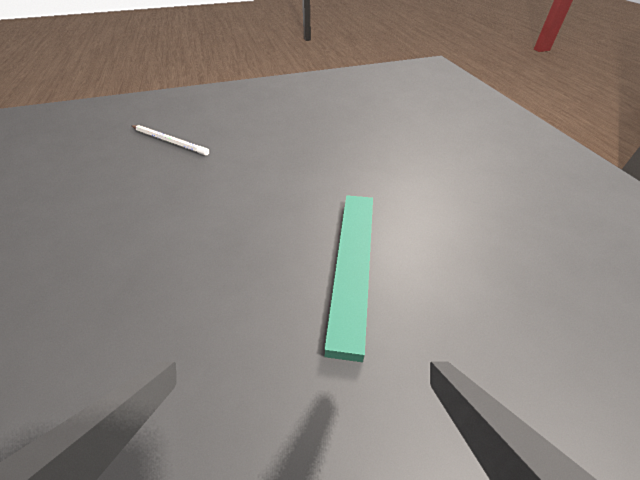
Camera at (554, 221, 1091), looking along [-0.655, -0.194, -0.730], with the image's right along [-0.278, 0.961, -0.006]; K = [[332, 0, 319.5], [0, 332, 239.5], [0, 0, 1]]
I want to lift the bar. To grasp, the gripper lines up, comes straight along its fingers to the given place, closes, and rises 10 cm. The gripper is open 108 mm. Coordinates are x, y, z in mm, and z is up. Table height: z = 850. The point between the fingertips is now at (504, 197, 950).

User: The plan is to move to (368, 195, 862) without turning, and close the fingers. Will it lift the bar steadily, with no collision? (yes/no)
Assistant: yes

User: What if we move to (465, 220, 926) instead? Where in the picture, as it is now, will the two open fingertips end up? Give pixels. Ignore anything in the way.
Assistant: (267, 333) and (467, 333)

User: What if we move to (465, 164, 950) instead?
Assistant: (162, 284) and (369, 283)

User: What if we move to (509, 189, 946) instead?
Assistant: (154, 384) and (406, 383)

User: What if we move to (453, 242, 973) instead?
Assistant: (310, 271) and (552, 270)
